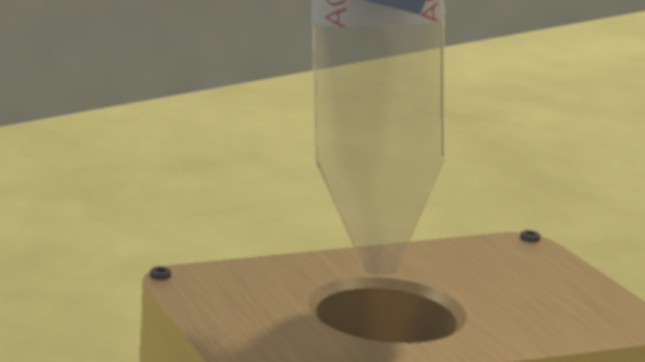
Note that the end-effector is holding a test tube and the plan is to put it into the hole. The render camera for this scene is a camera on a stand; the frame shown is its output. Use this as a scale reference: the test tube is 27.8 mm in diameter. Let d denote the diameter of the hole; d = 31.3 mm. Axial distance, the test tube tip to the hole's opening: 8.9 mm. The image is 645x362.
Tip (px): (380, 271)
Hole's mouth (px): (386, 308)
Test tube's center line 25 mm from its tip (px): (379, 161)
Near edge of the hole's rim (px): (384, 338)
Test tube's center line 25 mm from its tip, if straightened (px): (391, 165)
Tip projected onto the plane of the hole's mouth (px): (377, 307)

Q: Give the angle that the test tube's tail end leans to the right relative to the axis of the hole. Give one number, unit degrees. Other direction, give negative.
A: -6

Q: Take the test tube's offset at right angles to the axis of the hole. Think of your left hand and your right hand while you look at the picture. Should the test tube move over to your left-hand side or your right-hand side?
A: It should move over to the right-hand side.

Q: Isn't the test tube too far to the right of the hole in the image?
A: No

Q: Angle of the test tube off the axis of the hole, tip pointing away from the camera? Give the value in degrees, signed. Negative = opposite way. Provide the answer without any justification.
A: -7

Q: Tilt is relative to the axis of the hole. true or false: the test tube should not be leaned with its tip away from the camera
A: false
